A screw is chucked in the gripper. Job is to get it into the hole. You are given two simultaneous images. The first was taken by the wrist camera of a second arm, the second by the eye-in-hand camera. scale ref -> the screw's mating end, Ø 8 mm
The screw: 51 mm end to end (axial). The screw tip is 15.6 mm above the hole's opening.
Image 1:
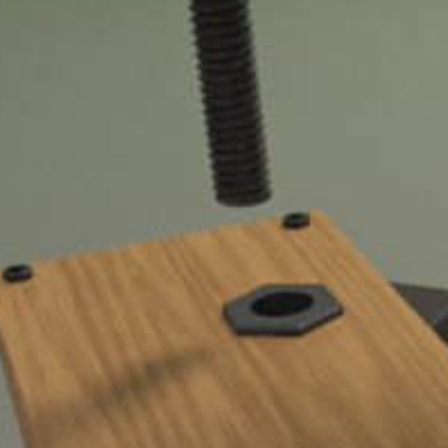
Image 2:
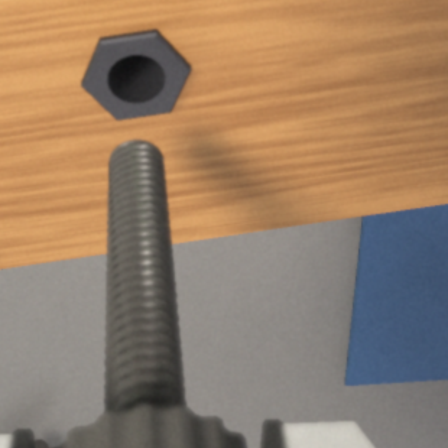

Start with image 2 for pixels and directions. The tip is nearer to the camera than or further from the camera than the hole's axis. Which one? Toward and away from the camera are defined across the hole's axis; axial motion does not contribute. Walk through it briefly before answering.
Image 2: tip at (136, 161), hole at (136, 79)
Image 1: tip at (243, 198), hole at (281, 304)
Let g be the gap along the axis, d the offset away from image 2's camera, and s the offset to the right in image 2
s ≈ -0.1 mm
In image 2 it looks 11.2 mm out along the axis: 0.57 g + 0.82 d = 11.2
In image 1 it looks 14.4 mm out along the axis: 0.92 g - 0.02 d - 0.38 s = 14.4
Solving: g = 15.7 mm, d = 2.8 mm
Final answer: Further

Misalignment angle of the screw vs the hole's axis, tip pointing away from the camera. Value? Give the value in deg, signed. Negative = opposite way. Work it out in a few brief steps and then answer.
If it were straight, the screw would be seen about 41° from end-on
It's seen about 39° from end-on
Its back end leans 41 - 39 = 2° nearer to the camera, so its tip points further from the camera
Final answer: +2

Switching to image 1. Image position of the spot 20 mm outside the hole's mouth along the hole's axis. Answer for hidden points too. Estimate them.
(259, 163)

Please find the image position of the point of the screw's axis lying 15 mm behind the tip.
(229, 84)

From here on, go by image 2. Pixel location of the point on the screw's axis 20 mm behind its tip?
(140, 273)

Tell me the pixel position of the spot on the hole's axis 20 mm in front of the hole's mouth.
(137, 166)

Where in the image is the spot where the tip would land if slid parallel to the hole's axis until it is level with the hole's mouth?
(135, 94)

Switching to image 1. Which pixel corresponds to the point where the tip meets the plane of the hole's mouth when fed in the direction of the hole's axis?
(261, 306)
